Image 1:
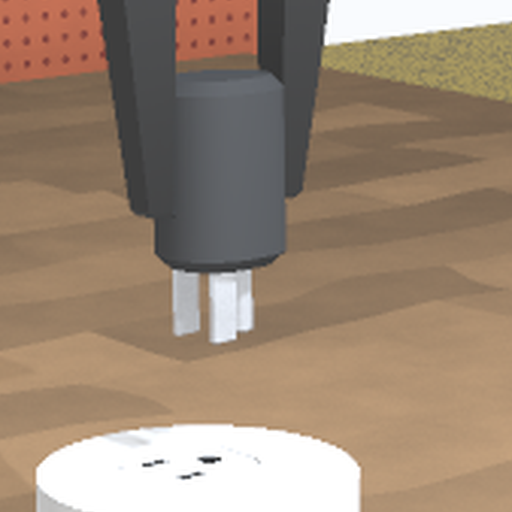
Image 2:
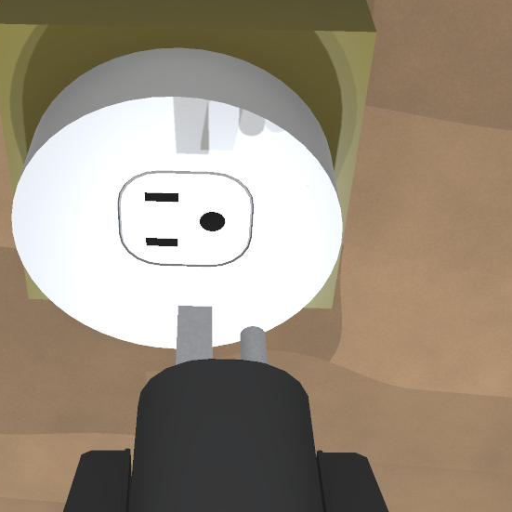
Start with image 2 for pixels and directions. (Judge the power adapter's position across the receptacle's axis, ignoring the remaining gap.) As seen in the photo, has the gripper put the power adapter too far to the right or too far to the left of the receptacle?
It has put it too far to the right.
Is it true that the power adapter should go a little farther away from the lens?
No
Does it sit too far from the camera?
Yes.
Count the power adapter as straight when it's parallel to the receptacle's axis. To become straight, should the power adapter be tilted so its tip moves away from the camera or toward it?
It should be tilted so its tip moves toward the camera.
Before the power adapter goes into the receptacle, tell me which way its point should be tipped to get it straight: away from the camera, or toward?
Toward
